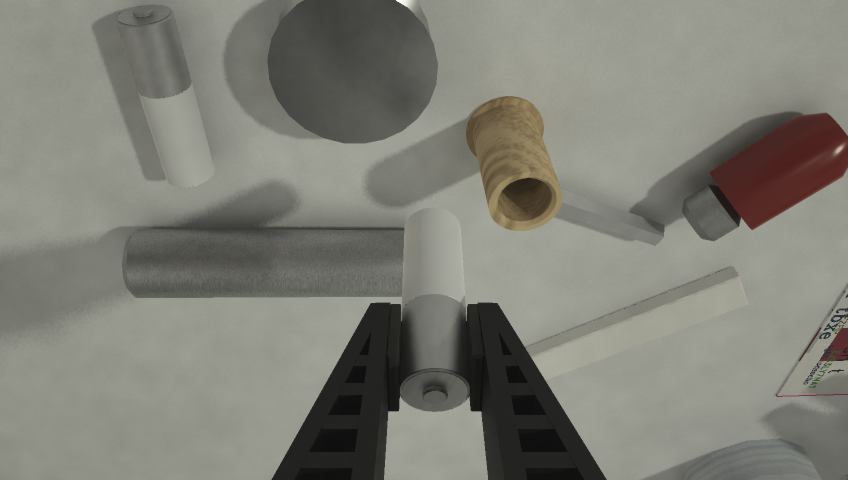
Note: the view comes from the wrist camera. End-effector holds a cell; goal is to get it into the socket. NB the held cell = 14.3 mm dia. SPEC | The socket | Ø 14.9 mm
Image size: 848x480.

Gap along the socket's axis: 11.9 mm
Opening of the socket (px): x=525, y=202
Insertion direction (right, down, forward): [-0.07, -0.66, 0.75]

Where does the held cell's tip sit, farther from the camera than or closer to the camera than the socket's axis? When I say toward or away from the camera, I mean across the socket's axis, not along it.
Closer
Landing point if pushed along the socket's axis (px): x=429, y=200

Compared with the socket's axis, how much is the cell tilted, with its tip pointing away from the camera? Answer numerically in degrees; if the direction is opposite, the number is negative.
0.8
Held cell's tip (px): x=432, y=228
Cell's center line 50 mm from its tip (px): x=434, y=392
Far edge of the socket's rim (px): x=528, y=222
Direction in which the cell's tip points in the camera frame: [0.00, -0.66, 0.75]

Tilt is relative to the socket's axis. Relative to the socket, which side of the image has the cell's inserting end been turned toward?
Right

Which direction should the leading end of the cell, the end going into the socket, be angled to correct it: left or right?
left
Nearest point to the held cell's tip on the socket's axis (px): x=533, y=231
